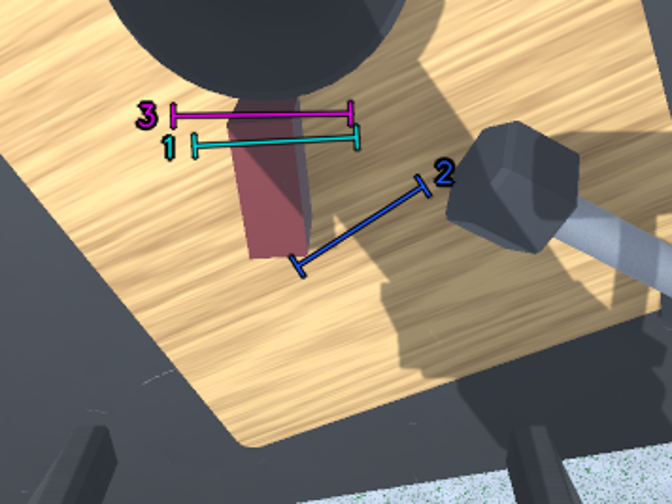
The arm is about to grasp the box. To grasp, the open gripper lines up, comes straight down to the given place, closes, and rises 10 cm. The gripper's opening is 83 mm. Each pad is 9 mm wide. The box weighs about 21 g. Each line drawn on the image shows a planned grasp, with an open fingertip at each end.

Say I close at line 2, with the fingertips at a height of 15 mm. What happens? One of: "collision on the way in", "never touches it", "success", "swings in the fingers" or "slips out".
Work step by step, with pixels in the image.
Open fingertips: [297, 266] and [423, 186]
Way in: clear.
Between the pads: nothing. They close 9 mm to the side of it.
Answer: never touches it
